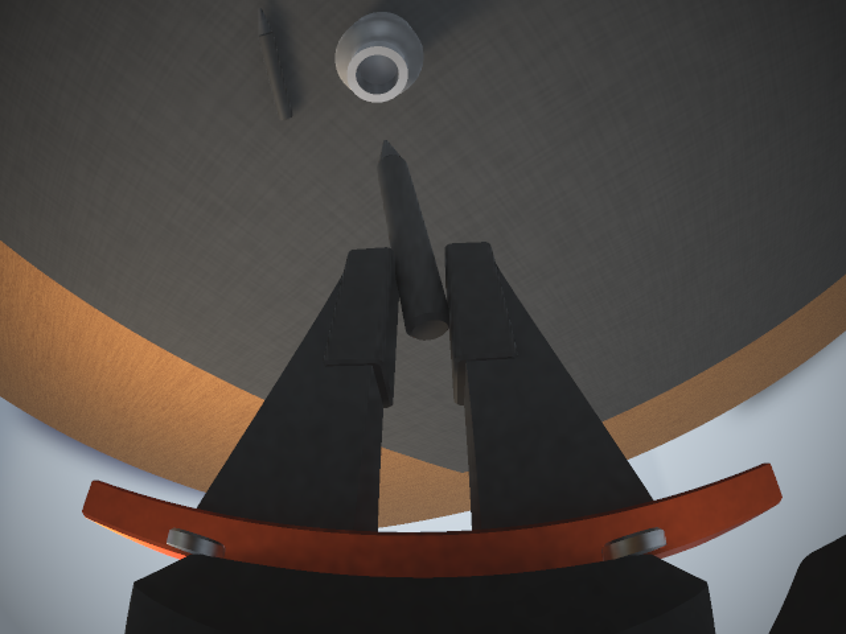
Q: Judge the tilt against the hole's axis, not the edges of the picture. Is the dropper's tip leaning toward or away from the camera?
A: It's leaning toward the camera.
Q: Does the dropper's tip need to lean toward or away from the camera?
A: It needs to lean away from the camera.
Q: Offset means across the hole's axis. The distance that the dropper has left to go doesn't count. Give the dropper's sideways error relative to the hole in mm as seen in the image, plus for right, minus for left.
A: +3.6 mm
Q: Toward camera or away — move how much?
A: 17.4 mm toward the camera.
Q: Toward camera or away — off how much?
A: 17.4 mm away from the camera.
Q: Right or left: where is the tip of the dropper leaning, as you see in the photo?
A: left
